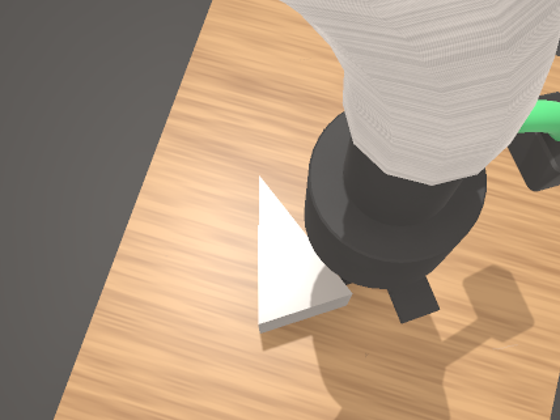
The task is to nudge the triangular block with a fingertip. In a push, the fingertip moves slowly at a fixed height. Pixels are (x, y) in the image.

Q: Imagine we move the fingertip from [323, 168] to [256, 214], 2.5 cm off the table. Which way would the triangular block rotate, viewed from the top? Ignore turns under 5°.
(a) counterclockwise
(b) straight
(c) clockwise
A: a
